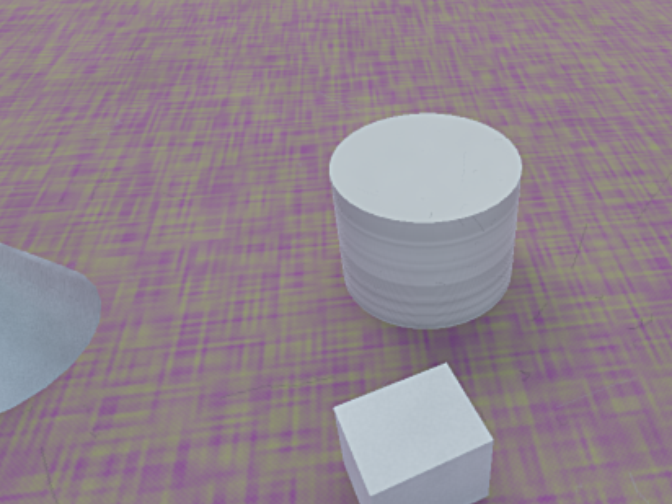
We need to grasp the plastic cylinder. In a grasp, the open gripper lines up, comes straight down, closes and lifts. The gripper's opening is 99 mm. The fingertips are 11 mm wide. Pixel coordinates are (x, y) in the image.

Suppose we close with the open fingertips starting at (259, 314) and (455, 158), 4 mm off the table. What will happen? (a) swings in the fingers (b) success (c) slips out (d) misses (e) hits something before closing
c
